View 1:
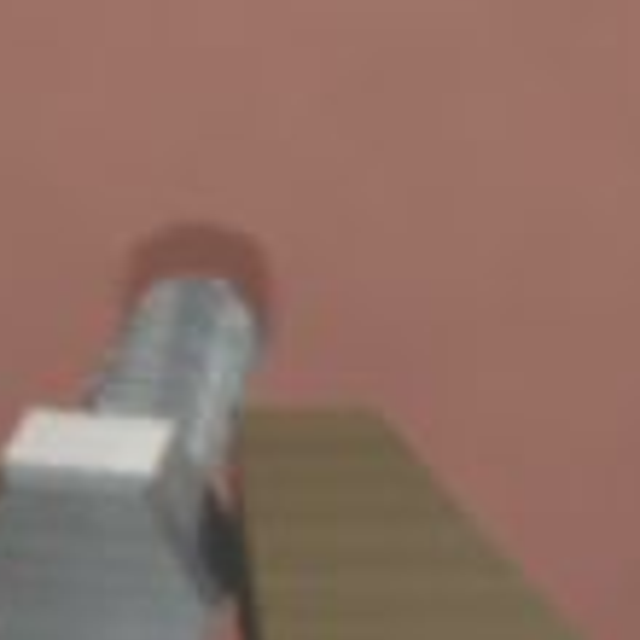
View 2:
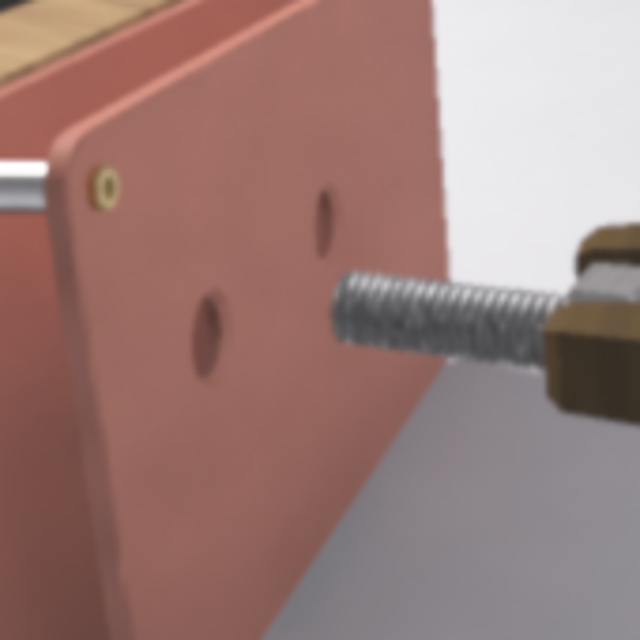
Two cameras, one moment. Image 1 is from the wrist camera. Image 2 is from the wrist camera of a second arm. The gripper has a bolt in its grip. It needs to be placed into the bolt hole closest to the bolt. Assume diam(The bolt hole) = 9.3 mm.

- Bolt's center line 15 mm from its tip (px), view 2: (478, 323)

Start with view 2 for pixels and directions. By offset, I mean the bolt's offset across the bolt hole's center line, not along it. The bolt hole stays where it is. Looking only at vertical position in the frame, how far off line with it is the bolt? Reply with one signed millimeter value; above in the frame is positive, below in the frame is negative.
+4.1 mm

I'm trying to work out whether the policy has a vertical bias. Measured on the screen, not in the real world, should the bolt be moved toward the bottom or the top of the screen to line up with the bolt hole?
Bottom

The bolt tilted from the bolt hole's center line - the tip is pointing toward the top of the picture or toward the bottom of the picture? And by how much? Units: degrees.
4° up
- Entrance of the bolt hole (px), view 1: (196, 302)
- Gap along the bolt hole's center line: 16.1 mm

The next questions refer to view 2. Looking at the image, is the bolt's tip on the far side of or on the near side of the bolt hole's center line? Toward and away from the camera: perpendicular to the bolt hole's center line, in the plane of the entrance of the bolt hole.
Near side

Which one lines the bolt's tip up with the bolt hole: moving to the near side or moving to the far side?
Far side

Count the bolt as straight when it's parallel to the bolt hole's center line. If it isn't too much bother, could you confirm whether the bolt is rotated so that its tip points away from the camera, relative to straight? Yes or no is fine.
Yes
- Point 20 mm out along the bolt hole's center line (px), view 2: (385, 347)
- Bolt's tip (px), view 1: (194, 333)
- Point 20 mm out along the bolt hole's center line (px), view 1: (195, 433)
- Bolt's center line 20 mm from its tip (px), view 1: (126, 481)
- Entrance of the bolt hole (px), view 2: (212, 338)
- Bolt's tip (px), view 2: (346, 307)
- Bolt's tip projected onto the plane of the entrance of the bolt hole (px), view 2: (207, 301)
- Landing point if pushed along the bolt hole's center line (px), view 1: (195, 236)

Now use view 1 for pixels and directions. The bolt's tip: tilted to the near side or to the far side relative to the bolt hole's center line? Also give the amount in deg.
0°

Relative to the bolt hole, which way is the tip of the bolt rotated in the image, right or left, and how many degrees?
Right, 10 degrees

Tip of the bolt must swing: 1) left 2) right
1
